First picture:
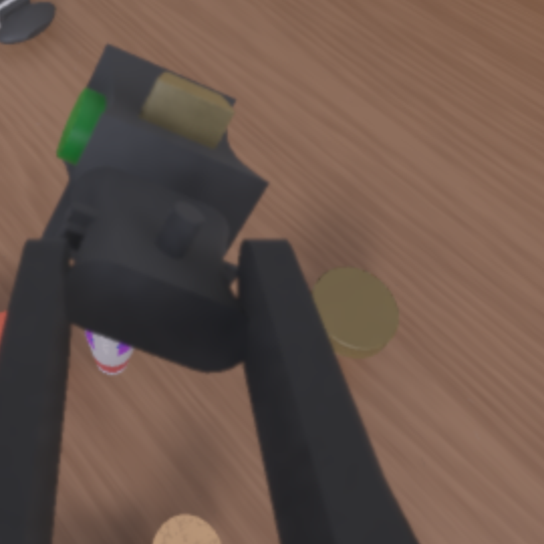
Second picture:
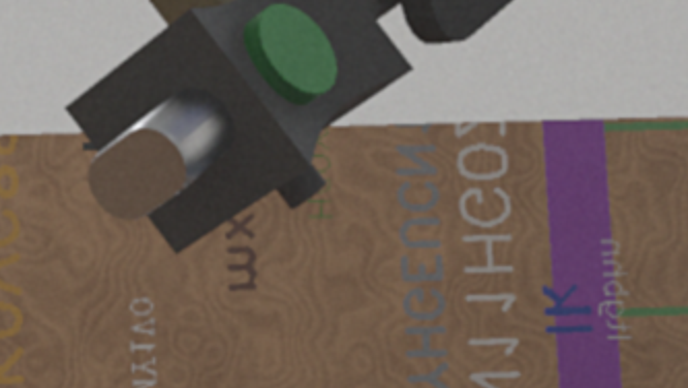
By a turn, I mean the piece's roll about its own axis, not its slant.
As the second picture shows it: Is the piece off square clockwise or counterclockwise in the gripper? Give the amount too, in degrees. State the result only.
Counterclockwise, 25 degrees
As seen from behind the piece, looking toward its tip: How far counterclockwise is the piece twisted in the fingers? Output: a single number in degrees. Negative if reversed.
-25
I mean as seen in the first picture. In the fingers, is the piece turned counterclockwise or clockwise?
Clockwise
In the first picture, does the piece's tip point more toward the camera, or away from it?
Away
